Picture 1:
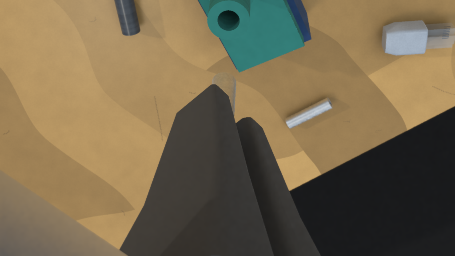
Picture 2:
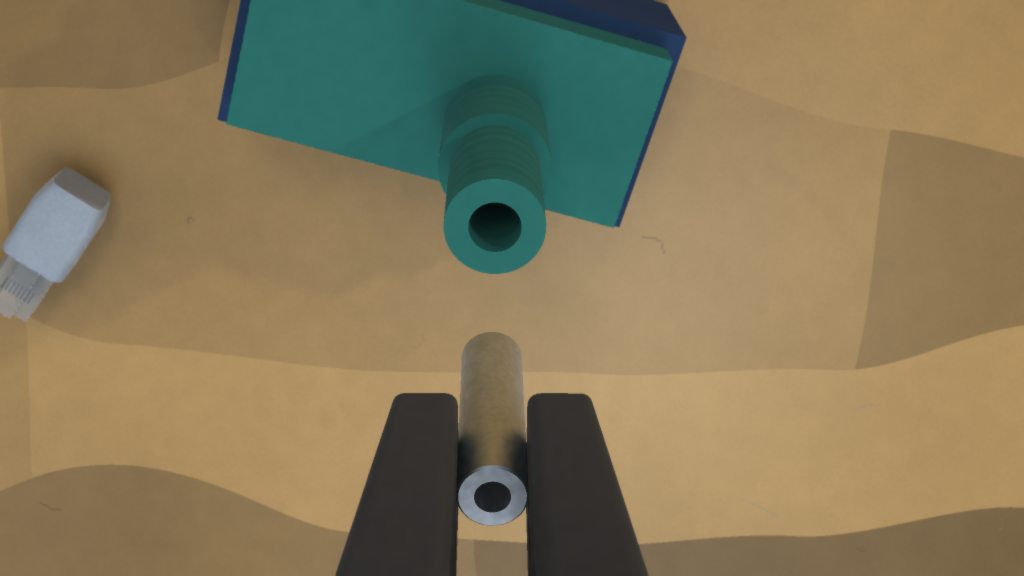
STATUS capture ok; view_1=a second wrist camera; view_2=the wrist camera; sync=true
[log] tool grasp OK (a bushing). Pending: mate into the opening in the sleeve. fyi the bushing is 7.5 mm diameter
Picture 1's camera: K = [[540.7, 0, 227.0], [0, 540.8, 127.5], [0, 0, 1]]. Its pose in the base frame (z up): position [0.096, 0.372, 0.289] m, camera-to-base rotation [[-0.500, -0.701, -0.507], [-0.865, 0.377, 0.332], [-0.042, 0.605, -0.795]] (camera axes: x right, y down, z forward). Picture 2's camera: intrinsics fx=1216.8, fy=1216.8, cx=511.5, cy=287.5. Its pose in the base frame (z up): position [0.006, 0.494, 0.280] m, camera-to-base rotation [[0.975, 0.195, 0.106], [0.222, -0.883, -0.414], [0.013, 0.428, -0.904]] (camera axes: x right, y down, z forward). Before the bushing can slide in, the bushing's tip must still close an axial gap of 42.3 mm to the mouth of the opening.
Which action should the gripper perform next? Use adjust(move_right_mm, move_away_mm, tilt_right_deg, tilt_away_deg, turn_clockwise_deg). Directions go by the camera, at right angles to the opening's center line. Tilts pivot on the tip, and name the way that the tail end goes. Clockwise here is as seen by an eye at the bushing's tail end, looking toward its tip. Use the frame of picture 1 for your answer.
adjust(-0.4, -0.2, 0, 0, 0)
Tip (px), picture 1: [224, 82]
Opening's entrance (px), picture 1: [228, 20]
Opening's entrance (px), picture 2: [494, 227]
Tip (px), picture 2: [491, 358]
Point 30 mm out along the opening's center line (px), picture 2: [494, 313]
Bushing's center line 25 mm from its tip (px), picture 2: [492, 472]
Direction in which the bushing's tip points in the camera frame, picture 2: [-0.02, -0.43, 0.90]
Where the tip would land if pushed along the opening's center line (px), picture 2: [492, 227]
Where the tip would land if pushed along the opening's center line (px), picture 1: [229, 21]
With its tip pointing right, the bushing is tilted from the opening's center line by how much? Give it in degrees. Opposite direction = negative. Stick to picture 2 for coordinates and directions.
0
